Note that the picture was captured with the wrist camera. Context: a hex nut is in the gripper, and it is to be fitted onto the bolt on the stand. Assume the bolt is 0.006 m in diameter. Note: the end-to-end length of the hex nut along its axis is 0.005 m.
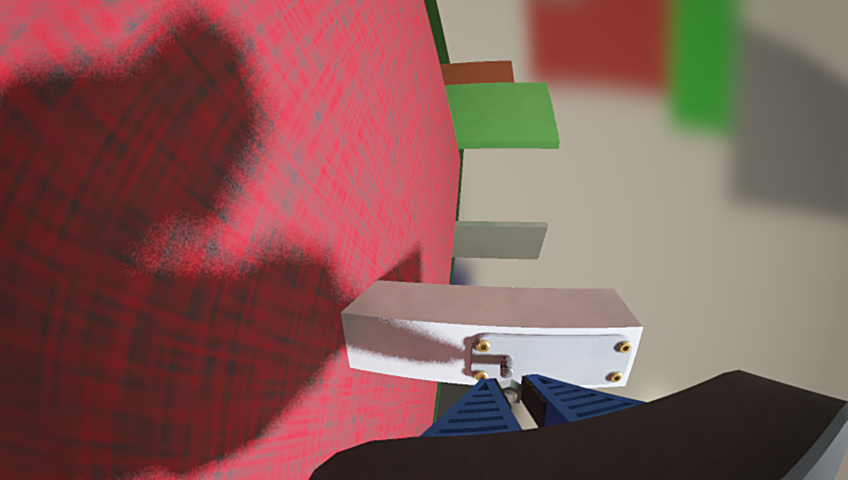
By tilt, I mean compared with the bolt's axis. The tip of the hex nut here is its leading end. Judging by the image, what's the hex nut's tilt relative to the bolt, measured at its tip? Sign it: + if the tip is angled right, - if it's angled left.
6°
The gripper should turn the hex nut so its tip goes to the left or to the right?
So the tip goes to the left.
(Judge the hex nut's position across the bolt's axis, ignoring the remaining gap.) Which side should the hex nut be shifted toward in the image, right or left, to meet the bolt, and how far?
Left, 1.7 mm
